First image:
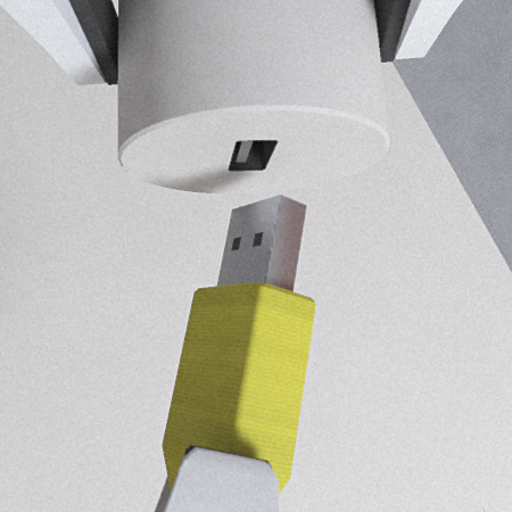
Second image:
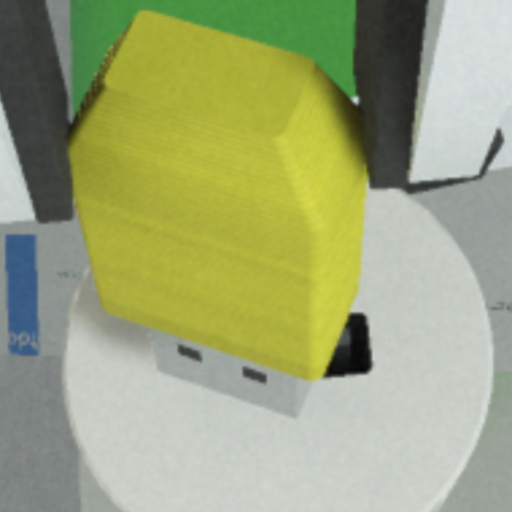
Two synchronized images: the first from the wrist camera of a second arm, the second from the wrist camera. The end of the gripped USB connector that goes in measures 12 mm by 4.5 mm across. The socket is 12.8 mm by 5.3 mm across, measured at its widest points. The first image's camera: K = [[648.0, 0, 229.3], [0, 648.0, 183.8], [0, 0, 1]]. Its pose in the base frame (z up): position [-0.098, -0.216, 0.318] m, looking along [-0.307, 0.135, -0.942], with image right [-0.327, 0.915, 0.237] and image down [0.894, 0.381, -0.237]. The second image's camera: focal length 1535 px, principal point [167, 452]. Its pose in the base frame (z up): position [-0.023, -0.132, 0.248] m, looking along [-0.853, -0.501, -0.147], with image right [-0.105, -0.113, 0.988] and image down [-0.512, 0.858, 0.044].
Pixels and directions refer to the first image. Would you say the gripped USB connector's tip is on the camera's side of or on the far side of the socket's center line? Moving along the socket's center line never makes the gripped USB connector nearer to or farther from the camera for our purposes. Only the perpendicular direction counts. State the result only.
far side
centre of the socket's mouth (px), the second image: [292, 350]
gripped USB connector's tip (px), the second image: [236, 371]
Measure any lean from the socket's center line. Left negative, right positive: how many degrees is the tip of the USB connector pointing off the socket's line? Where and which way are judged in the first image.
13°
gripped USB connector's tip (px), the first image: [268, 206]
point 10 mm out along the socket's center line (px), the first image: [255, 231]
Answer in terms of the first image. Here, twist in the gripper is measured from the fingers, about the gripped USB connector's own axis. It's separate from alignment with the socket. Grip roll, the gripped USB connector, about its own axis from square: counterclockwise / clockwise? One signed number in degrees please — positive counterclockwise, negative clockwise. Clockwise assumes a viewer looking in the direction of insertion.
-27
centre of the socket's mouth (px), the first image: [251, 156]
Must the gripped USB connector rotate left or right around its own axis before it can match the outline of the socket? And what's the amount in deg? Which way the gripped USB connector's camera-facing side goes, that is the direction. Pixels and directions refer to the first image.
left, 27 degrees
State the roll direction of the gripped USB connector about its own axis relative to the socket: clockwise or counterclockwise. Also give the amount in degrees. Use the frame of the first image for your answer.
clockwise, 27 degrees
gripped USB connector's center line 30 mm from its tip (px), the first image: [225, 439]
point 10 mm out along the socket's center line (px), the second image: [289, 321]
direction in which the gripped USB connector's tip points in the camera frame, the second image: [0.08, 0.39, 0.92]
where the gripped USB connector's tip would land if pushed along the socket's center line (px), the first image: [265, 166]
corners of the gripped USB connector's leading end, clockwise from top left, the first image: [231, 208], [280, 193], [308, 204], [257, 217]
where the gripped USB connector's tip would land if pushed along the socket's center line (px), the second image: [240, 386]
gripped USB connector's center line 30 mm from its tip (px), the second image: [216, 157]
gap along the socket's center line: 5.6 mm
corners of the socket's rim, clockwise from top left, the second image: [212, 327], [366, 311], [373, 373], [218, 389]
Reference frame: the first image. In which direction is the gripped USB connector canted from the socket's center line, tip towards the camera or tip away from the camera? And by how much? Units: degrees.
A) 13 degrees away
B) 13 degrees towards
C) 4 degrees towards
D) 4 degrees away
D
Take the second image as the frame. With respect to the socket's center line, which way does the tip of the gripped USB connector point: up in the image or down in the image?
down
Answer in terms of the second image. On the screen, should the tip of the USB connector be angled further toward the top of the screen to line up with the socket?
Yes
